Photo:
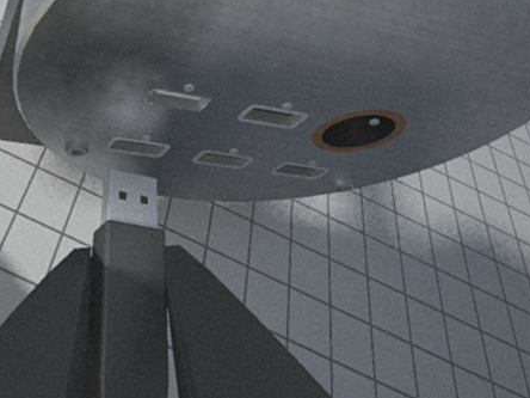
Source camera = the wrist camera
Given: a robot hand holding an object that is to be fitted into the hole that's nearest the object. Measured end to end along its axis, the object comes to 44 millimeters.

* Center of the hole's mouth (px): (137, 147)
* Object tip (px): (130, 176)
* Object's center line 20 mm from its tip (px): (128, 271)
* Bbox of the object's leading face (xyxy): [103, 168, 157, 185]
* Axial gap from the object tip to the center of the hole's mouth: 5 mm
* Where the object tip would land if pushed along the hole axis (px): (129, 157)
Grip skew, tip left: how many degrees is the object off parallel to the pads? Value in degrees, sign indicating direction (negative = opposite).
-3
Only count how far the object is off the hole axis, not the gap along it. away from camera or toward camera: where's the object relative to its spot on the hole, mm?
away from camera, 5 mm
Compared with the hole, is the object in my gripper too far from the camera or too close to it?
It's too far from the camera.
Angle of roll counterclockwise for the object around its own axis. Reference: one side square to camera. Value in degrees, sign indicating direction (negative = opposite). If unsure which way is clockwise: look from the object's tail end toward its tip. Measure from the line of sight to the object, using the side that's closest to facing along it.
-23
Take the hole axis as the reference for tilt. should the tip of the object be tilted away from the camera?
no
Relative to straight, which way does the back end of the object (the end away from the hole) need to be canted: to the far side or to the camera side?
Far side
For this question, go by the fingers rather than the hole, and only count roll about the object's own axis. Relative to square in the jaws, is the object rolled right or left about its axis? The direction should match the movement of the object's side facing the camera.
Right
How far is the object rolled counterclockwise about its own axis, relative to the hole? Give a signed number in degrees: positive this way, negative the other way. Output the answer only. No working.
-3
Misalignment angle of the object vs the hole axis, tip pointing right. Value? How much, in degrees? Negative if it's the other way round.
3
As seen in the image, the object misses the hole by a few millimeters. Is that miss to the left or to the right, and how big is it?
To the left, 2 mm
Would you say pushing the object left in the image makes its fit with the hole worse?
Yes
